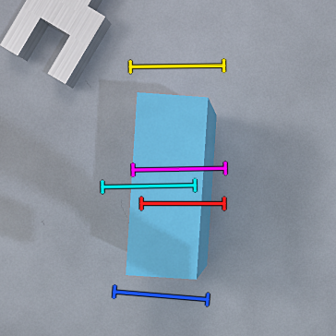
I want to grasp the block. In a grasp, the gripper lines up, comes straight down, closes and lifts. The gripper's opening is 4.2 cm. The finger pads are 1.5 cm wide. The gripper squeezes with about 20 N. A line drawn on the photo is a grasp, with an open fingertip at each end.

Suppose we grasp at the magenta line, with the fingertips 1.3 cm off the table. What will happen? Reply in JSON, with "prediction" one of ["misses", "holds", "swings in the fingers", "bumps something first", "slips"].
{"prediction": "holds"}
